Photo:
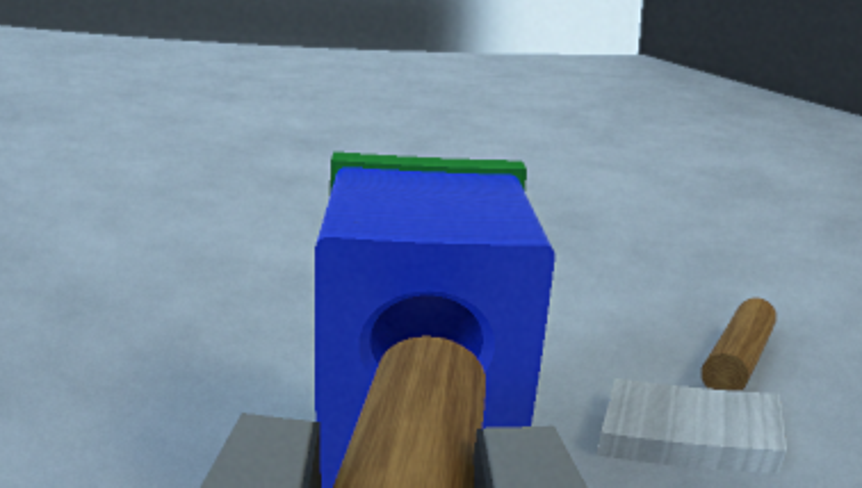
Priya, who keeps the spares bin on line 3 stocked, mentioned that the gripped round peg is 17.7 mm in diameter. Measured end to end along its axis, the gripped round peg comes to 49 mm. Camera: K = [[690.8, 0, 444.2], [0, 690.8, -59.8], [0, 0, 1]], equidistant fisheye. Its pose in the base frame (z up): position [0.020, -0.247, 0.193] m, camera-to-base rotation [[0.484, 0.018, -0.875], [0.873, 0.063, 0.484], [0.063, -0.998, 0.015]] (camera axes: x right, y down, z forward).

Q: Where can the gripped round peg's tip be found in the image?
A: (431, 381)
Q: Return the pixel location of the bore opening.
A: (427, 347)
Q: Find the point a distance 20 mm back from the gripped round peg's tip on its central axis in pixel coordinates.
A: (413, 457)
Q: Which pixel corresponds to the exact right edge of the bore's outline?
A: (484, 343)
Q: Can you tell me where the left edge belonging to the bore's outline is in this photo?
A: (369, 350)
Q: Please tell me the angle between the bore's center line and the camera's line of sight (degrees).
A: 33.2°
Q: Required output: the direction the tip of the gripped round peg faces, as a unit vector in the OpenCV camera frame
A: [0.10, 0.03, 0.99]
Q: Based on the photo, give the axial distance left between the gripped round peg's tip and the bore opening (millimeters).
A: 18 mm
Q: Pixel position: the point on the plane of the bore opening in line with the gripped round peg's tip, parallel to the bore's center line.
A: (427, 325)
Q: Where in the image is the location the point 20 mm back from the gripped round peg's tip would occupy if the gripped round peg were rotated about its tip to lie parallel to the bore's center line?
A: (437, 459)
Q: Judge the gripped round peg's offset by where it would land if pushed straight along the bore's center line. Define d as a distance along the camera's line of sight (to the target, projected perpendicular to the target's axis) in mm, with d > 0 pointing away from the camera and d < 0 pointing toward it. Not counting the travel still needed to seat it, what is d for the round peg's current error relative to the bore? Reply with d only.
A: -5
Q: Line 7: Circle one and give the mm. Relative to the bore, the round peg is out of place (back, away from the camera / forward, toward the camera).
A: Forward, toward the camera, 5 mm
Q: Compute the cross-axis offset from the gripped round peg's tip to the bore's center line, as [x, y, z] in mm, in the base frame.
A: [0.1, 0.2, -5.2]
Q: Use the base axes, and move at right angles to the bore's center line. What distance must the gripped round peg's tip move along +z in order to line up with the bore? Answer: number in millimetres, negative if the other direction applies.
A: -5
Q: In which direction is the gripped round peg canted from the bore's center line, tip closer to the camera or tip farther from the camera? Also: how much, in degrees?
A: Farther, 1.6°
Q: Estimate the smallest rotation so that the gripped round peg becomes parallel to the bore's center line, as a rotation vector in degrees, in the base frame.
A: [0, 1, 9]
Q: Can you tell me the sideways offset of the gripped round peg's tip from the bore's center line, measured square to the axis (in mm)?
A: 5 mm
